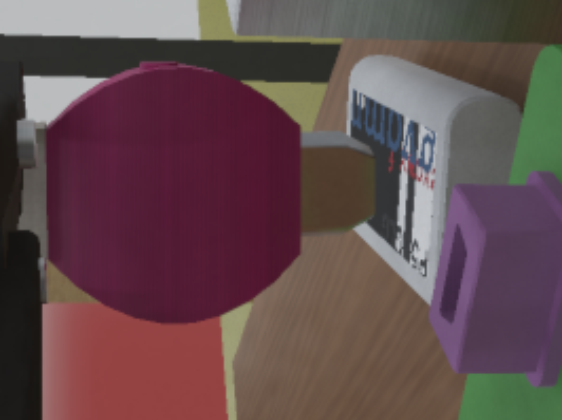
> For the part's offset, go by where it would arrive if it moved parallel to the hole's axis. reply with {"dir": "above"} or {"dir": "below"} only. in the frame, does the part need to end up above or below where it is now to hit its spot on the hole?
{"dir": "below"}
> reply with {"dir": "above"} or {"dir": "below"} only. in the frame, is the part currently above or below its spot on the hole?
{"dir": "above"}
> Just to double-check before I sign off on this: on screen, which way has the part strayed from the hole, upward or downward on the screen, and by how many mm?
Upward, 13 mm
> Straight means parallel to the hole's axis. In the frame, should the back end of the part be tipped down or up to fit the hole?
up
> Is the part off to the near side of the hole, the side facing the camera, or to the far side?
near
